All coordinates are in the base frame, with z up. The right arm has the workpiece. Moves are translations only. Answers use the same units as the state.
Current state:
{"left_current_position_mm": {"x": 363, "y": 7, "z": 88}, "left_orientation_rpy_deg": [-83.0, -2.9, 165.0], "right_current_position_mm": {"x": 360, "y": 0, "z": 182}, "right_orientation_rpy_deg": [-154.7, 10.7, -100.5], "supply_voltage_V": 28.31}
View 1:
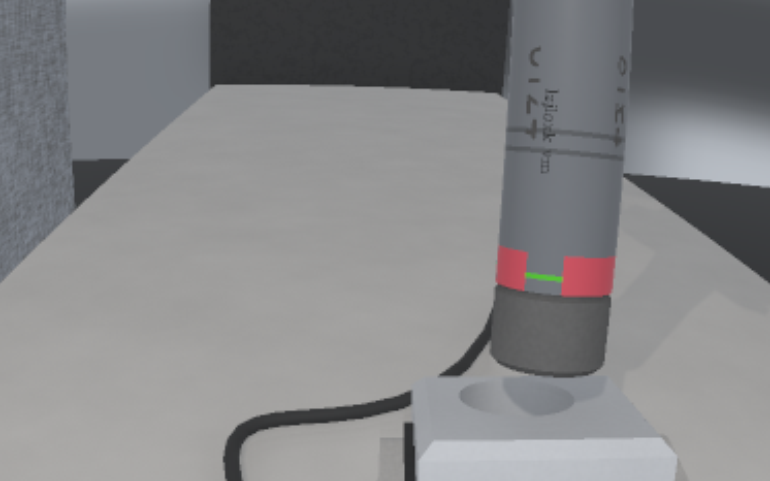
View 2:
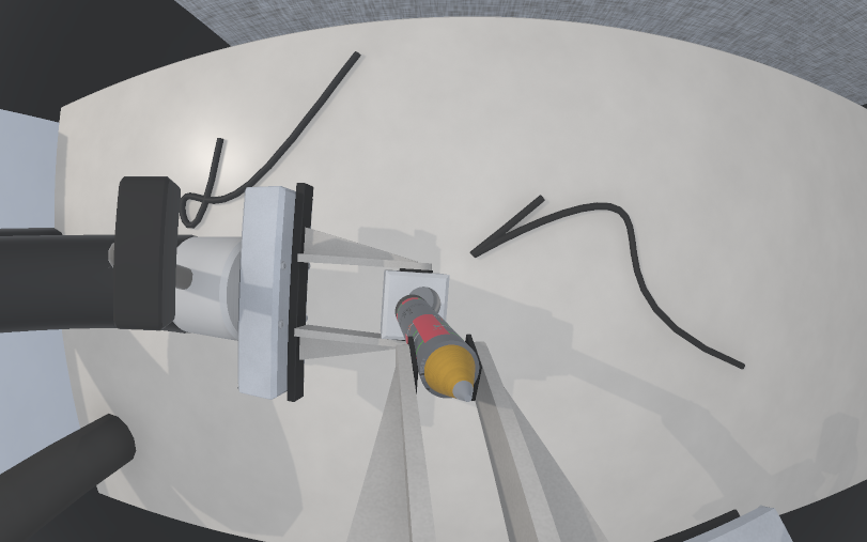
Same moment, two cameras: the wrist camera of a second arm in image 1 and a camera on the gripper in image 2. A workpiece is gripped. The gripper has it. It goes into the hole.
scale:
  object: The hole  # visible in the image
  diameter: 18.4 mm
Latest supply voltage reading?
28.31 V
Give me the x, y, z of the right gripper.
{"x": 360, "y": 0, "z": 182}
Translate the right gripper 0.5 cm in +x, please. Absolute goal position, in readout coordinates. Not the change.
{"x": 365, "y": 0, "z": 182}
